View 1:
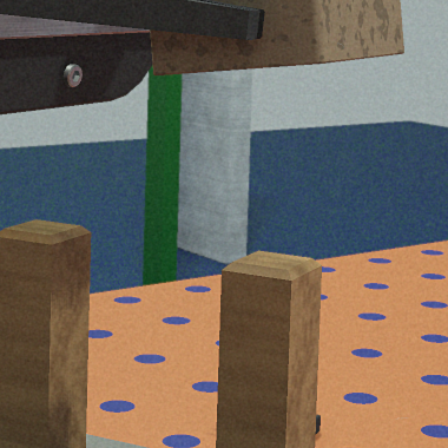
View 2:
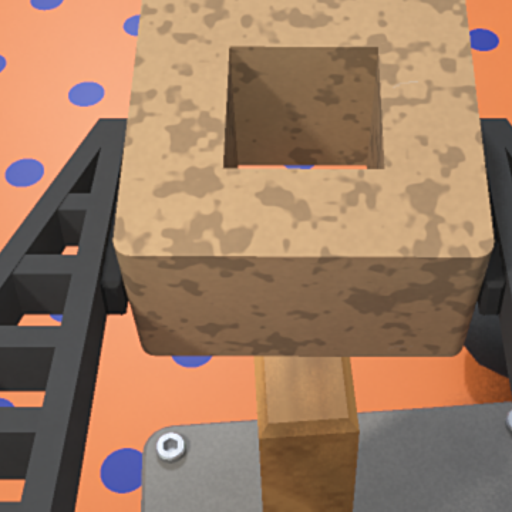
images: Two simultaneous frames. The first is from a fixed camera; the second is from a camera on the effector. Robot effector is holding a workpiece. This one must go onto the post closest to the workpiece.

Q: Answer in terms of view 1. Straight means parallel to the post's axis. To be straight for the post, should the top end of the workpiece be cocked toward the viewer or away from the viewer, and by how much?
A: Toward the viewer, 3.5°
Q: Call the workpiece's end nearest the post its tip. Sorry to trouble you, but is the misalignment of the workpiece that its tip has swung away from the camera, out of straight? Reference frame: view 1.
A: No
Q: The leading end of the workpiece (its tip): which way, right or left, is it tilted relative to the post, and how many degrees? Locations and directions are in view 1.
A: Right, 6.8°
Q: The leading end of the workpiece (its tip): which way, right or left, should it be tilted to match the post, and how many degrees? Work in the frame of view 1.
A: Left, 6.8°
